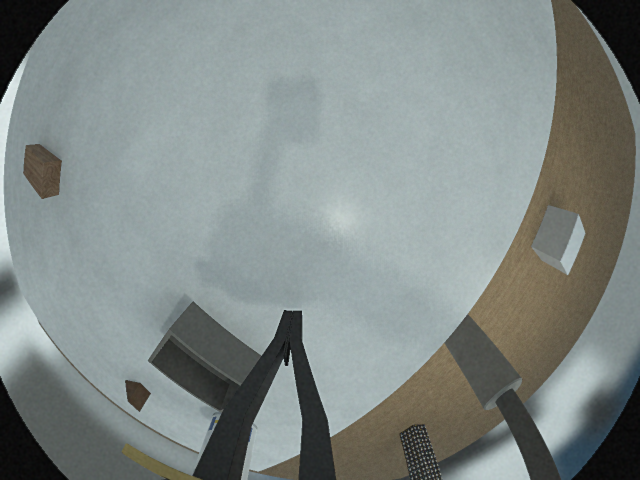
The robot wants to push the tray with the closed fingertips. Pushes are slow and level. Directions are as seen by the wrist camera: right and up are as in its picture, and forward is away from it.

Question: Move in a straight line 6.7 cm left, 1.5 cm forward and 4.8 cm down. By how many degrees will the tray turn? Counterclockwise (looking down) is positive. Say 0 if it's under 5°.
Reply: 0

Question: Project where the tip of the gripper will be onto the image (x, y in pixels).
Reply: (224, 353)

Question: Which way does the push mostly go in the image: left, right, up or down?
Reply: left

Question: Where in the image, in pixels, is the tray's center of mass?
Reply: (207, 361)
